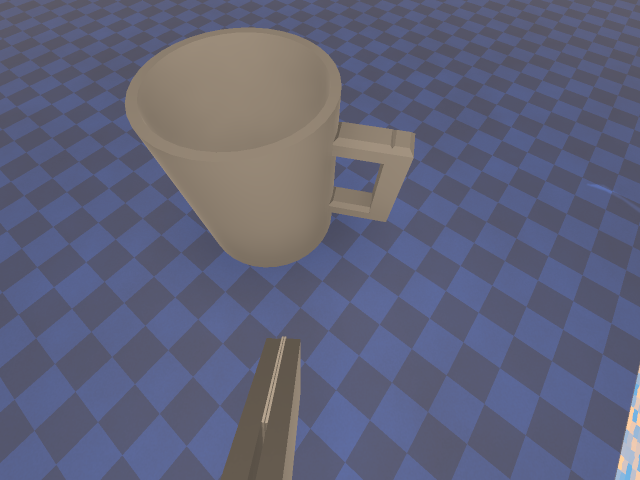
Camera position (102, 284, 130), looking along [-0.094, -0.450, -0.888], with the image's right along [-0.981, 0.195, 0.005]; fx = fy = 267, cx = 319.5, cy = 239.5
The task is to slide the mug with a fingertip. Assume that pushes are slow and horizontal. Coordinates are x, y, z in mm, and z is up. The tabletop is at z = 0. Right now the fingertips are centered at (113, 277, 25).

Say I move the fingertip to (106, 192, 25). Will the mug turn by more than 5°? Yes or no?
No

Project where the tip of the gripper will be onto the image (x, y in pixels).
(275, 178)

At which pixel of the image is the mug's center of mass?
(274, 175)

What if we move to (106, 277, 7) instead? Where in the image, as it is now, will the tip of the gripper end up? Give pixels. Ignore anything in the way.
(306, 361)

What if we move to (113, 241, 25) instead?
(273, 270)
